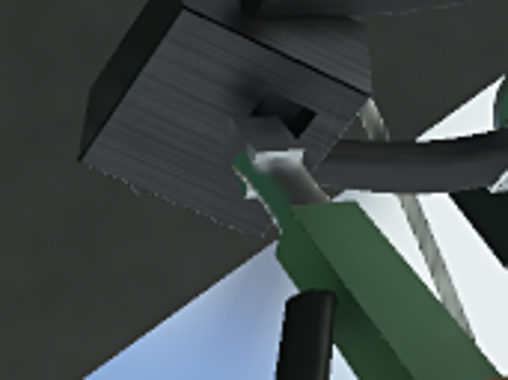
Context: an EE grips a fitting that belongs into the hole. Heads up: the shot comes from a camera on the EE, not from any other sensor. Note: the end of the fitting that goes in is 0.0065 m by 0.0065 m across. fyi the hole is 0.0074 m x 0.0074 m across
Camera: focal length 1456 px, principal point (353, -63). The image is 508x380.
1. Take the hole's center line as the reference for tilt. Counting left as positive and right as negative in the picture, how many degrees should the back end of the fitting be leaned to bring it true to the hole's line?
24°
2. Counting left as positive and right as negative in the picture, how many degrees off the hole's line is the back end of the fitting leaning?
-24°
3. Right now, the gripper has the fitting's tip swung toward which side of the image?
Left
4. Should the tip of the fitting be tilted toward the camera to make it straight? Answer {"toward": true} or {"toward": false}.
{"toward": true}
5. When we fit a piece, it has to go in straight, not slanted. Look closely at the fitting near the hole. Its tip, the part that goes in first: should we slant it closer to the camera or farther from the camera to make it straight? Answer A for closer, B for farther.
A
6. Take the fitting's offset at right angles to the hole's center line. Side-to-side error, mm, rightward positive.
-3.8 mm
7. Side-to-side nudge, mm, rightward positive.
3.8 mm
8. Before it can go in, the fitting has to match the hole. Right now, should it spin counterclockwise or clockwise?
clockwise
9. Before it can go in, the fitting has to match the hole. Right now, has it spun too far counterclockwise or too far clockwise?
counterclockwise
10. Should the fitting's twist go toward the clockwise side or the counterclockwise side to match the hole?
clockwise
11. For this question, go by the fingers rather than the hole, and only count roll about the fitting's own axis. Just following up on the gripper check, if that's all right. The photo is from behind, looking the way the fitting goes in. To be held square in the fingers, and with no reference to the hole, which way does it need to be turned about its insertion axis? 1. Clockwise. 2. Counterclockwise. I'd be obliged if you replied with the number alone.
2
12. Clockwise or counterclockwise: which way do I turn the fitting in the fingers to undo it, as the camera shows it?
counterclockwise
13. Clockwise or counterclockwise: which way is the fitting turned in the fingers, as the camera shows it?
clockwise
